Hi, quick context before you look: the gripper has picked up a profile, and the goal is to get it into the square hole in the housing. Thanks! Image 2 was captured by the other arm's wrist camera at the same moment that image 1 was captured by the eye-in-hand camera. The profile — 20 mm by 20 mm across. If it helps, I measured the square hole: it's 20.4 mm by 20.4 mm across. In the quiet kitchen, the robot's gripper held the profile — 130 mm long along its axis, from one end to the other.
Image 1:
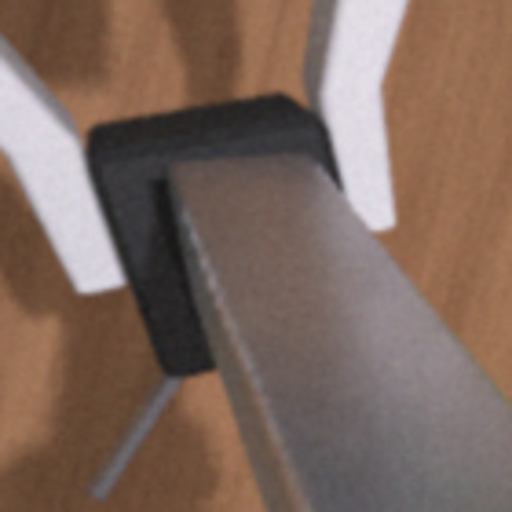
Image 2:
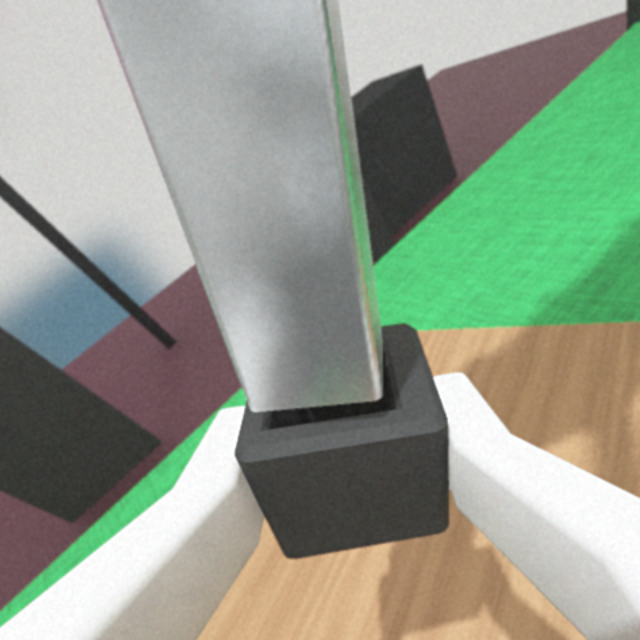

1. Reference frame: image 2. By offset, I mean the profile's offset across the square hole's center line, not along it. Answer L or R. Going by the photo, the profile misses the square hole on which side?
L

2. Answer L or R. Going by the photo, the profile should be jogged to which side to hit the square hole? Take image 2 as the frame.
R

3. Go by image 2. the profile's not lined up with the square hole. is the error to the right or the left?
to the left

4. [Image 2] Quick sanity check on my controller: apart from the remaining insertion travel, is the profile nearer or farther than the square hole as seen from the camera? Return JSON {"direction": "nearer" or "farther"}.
{"direction": "nearer"}

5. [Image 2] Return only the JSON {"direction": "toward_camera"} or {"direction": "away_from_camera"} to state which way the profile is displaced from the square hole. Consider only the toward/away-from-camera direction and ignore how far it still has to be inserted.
{"direction": "toward_camera"}

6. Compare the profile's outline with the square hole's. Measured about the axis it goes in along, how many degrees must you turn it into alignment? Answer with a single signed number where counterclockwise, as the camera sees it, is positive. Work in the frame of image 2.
+6 degrees

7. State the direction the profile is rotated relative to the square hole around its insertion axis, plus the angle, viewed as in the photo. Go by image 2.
clockwise, 6°

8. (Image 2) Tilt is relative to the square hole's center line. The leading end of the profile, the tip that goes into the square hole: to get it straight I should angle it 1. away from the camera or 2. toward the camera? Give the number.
1
